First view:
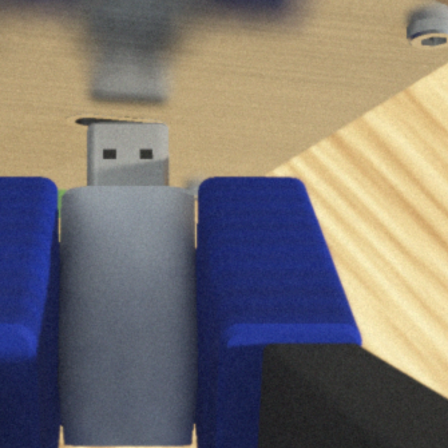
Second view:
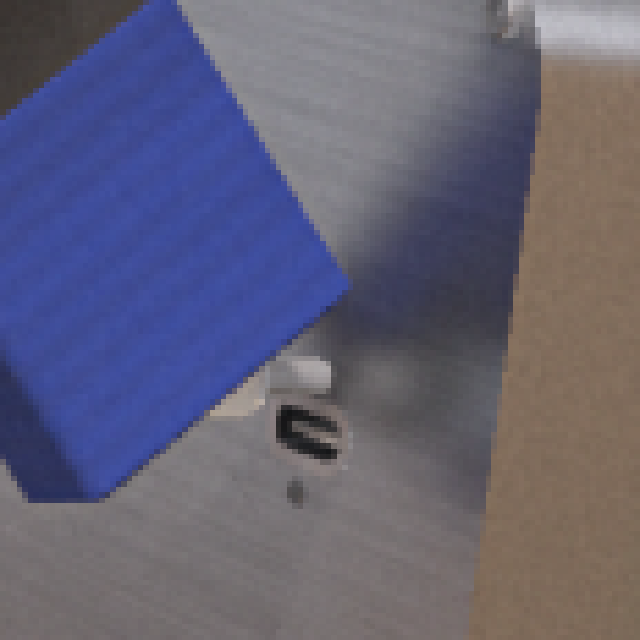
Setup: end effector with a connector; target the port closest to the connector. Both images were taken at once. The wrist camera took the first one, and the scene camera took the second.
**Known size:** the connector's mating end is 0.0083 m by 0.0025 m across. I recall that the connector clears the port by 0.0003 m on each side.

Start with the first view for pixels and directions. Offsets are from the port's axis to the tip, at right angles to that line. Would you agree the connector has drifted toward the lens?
Yes

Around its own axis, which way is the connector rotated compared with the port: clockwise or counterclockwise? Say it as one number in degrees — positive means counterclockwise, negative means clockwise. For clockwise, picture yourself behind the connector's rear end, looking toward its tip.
13.4
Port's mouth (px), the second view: [307, 433]
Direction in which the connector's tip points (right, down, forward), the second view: [0.91, 0.13, 0.39]
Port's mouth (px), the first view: [116, 123]
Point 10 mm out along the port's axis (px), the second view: [190, 424]
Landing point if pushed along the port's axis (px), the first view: [128, 113]

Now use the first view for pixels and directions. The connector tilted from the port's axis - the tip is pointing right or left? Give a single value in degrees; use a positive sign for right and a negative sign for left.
-1.1
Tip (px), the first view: [127, 125]
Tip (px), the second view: [302, 378]
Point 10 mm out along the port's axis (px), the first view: [114, 216]
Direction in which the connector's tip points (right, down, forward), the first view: [0.00, -0.96, 0.29]
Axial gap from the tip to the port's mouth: 0.0013 m
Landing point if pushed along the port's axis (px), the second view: [317, 379]
